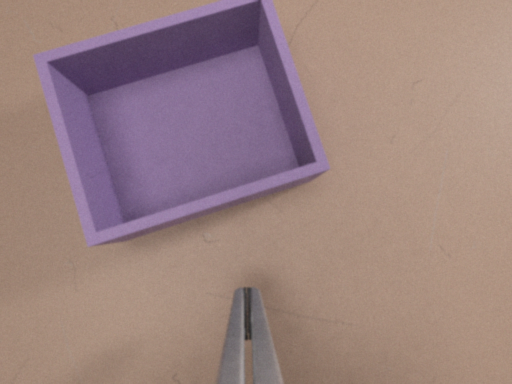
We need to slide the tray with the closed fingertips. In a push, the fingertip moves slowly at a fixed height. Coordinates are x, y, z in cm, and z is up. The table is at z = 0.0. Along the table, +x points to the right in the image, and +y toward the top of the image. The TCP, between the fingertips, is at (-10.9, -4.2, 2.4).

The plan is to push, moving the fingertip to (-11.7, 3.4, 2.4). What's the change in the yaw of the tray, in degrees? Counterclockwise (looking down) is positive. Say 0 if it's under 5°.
25

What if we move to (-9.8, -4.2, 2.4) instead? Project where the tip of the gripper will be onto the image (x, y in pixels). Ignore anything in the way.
(276, 289)

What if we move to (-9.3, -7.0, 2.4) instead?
(288, 362)

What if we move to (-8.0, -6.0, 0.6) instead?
(313, 324)

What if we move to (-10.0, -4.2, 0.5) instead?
(266, 281)

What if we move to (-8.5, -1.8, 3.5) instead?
(312, 227)
